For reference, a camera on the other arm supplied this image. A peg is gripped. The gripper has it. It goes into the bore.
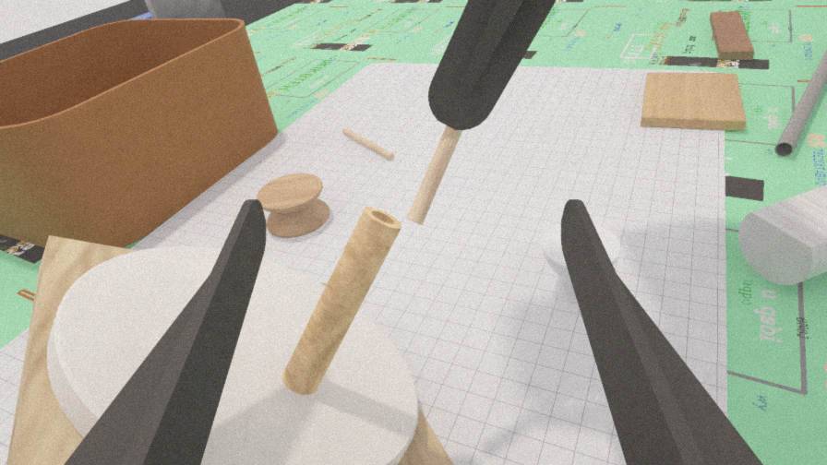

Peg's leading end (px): (414,221)
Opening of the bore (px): (383,217)
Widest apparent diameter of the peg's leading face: 17 px
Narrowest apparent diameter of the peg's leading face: 1 px
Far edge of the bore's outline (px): (385,214)
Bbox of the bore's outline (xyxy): [371, 210, 394, 224]
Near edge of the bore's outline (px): (381,220)
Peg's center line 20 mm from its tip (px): (446,146)
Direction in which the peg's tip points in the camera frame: [-0.39, 0.92, -0.02]
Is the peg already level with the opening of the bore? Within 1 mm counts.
Yes
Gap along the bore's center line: 1 mm
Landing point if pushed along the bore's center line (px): (412,224)
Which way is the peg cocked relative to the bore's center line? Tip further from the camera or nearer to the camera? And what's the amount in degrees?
Nearer, 18 degrees
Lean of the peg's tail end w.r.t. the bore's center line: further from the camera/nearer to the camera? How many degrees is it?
Further, 18 degrees
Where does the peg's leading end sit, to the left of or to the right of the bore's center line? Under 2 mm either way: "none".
Right
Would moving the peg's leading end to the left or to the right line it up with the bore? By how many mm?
Left, 7 mm
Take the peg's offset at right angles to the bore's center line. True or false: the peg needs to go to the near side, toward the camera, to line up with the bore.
True
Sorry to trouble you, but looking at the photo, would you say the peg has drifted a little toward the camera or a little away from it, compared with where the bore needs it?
away
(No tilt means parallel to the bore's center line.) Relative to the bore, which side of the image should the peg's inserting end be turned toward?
Left
